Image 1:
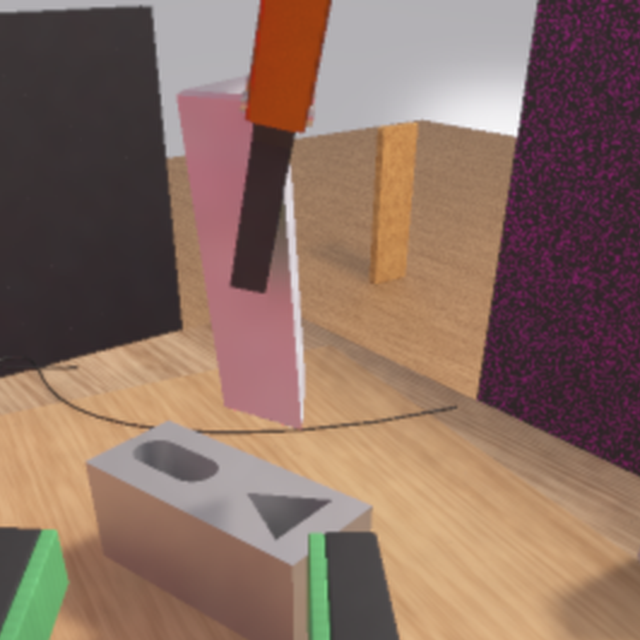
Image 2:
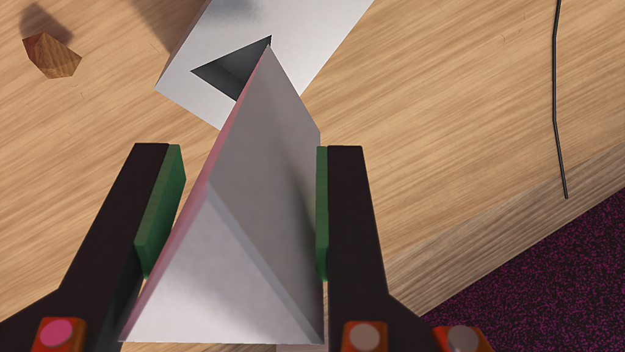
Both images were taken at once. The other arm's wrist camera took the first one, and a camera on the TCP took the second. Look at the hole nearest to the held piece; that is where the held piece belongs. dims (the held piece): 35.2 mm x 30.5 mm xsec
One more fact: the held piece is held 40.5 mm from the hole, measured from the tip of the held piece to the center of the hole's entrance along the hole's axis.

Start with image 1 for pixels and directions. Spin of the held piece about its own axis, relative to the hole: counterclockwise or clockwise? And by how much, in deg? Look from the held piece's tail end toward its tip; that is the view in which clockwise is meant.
counterclockwise, 37 deg
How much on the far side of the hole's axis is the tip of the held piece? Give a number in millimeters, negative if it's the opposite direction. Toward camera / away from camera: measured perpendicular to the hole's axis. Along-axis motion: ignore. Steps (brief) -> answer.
Image 1: tip at (277, 406), hole at (285, 510)
Image 2: tip at (270, 102), hole at (241, 76)
Let g be the gap along the axis, d the offset away from image 1's camera, and s the offset to the right in image 1
s ≈ -2.4 mm
In image 1 it looks 39.5 mm out along the axis: 0.83 g + 0.55 d = 39.5
In image 2 it looks 9.9 mm across the axis (right is positive): 0.99 d + 0.14 s = 9.9
Solving: g = 40.7 mm, d = 10.3 mm
So: 10.3
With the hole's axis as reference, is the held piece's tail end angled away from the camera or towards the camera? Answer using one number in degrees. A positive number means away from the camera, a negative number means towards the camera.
-7
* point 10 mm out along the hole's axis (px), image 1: (284, 489)
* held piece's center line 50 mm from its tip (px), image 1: (264, 279)
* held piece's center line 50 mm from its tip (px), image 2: (254, 158)
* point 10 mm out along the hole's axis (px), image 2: (241, 83)
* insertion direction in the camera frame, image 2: [-0.11, -0.47, 0.87]
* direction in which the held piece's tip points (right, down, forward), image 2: [0.01, -0.42, 0.91]
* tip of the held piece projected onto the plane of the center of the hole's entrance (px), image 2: (266, 68)
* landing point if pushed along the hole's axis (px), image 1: (278, 496)
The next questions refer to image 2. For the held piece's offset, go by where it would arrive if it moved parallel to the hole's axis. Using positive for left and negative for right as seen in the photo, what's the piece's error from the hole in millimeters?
-10.2 mm
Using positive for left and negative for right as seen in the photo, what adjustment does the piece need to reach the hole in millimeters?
+10.2 mm
